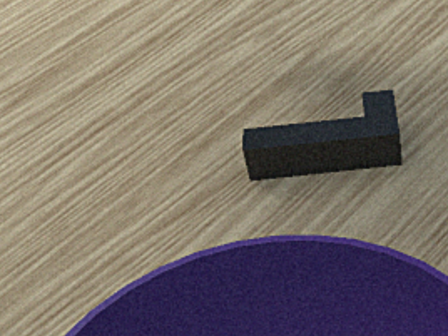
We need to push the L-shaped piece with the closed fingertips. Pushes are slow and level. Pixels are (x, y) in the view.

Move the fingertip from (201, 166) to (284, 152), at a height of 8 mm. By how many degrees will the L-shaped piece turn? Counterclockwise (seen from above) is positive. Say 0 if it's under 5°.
0
